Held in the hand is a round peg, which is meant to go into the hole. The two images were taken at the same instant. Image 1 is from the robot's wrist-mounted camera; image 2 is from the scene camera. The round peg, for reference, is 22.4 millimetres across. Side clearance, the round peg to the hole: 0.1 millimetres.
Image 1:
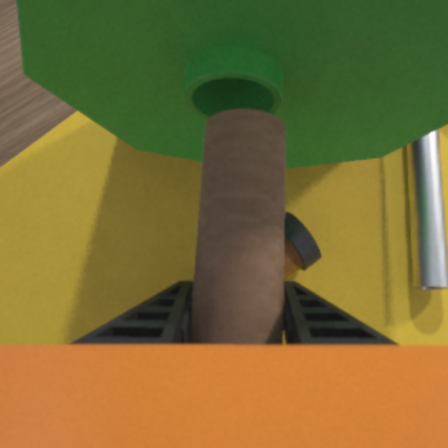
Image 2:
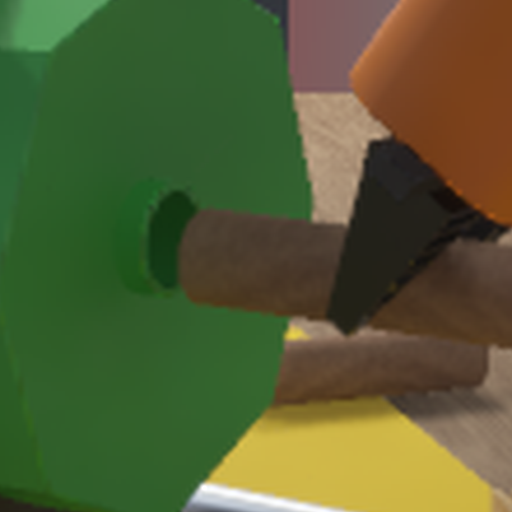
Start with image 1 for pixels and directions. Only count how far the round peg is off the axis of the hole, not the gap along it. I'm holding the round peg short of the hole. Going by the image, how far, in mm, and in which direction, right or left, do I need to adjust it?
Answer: 4 mm, left
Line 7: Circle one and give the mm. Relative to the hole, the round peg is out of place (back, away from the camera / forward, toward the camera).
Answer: Back, away from the camera, 4 mm
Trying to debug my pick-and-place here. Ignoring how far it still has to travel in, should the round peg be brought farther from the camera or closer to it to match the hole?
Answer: Closer
